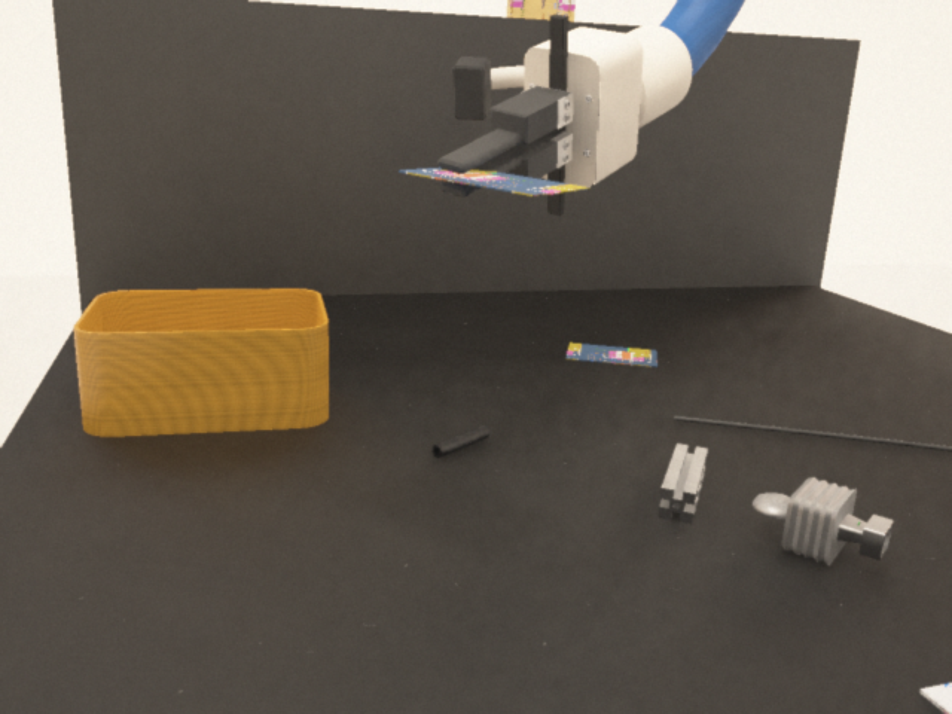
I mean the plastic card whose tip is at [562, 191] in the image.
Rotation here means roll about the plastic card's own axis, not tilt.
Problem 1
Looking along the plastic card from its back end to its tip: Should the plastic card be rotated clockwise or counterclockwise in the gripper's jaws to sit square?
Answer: clockwise
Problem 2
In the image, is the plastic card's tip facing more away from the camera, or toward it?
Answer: toward
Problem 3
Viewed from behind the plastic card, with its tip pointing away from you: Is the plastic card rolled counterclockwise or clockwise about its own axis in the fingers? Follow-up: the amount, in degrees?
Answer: counterclockwise, 17°
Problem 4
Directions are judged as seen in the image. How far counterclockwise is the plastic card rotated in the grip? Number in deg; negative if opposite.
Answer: -17
